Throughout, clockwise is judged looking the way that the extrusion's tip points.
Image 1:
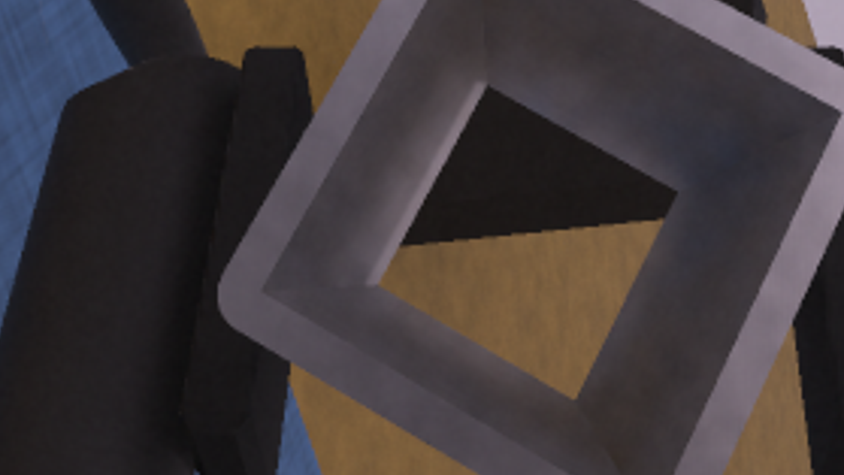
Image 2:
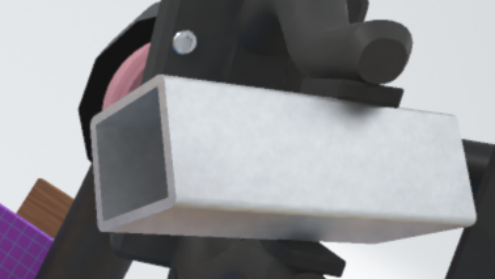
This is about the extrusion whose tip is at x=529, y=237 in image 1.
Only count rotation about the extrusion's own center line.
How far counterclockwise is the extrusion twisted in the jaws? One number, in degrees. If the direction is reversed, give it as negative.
-29
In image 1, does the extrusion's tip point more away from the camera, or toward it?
away
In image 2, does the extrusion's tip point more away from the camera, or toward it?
toward
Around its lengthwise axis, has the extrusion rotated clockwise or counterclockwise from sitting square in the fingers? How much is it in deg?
clockwise, 29 degrees
